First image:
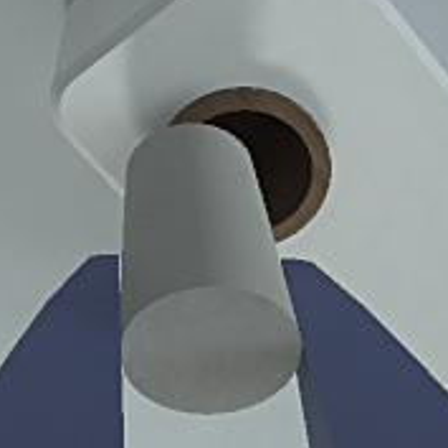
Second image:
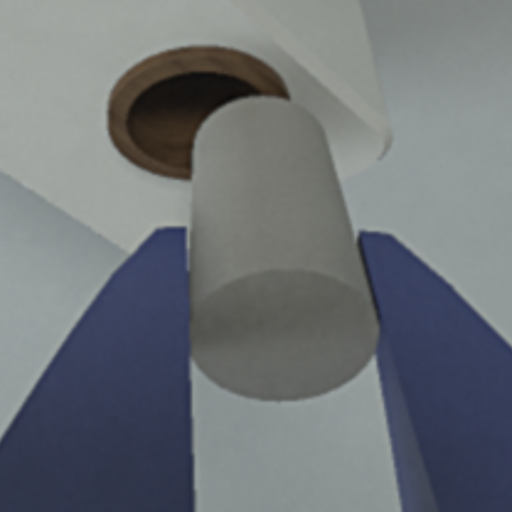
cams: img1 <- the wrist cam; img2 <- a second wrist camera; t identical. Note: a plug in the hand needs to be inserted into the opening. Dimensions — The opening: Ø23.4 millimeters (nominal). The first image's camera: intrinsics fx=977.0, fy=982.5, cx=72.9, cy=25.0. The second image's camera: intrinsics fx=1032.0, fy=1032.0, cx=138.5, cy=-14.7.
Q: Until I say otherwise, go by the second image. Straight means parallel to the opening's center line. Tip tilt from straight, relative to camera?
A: 11° away from the camera.
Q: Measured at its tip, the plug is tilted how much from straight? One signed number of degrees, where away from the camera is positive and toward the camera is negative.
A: +11°
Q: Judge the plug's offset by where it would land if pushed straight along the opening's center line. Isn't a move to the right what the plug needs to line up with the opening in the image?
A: No
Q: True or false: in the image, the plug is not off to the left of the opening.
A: True
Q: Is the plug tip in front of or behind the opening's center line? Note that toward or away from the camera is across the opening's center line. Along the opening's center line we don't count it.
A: Behind
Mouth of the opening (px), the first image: [242, 173]
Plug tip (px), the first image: [188, 175]
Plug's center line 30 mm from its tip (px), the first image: [205, 313]
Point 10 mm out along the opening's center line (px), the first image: [249, 203]
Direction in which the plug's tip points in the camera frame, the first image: [0.03, -0.50, 0.86]
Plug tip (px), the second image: [260, 150]
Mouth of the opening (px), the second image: [199, 122]
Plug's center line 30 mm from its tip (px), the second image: [277, 296]
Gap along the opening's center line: 4.4 mm
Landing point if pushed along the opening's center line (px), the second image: [257, 129]
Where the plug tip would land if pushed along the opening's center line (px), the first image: [187, 162]
